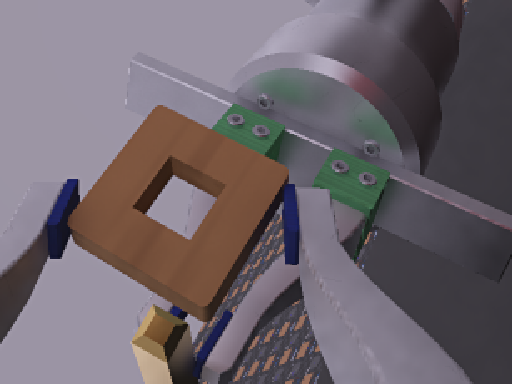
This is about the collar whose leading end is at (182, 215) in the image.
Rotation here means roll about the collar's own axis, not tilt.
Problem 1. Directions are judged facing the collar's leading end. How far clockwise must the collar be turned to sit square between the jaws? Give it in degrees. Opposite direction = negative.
+29
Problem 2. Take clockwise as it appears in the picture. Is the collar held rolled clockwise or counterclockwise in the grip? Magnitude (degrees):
clockwise, 29°
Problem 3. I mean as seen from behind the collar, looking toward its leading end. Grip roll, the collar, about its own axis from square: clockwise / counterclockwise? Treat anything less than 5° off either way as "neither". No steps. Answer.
clockwise
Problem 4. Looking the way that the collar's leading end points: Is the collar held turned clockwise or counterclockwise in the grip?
clockwise
